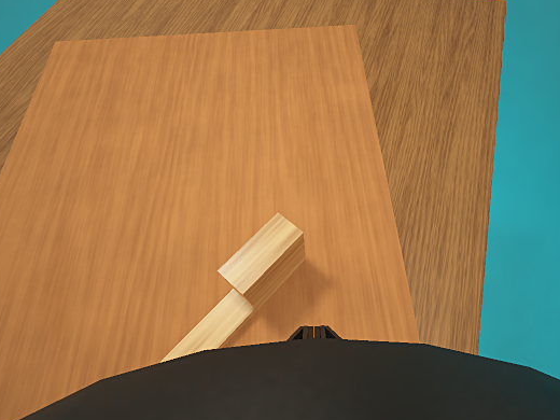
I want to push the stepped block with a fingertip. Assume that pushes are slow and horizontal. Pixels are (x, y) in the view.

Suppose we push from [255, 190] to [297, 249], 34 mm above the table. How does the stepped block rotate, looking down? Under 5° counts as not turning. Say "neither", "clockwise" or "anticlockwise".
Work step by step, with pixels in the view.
In the view, it goes mostly down.
The center of mass is at [254, 279]. Projected to the push's height, it's at [252, 274].
The push's line passes right of the center of mass.
Pushing down, right of the center of mass, turns it clockwise.
Answer: clockwise
